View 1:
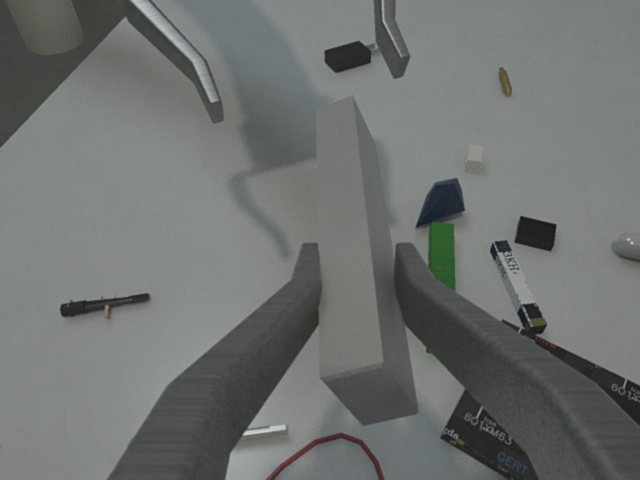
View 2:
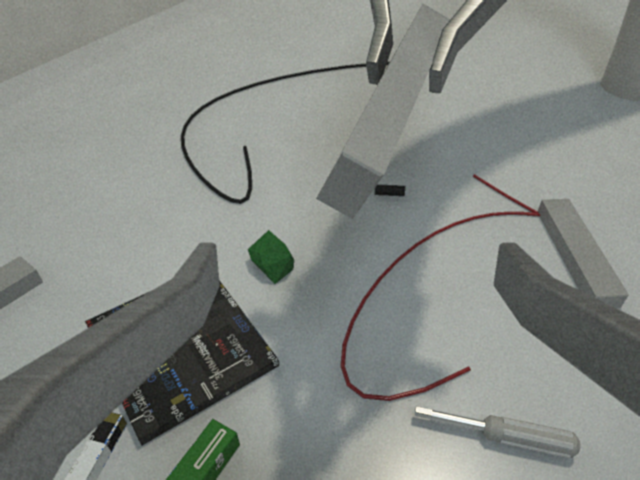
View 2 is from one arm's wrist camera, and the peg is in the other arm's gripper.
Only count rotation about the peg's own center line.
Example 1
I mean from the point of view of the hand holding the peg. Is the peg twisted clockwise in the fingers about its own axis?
No
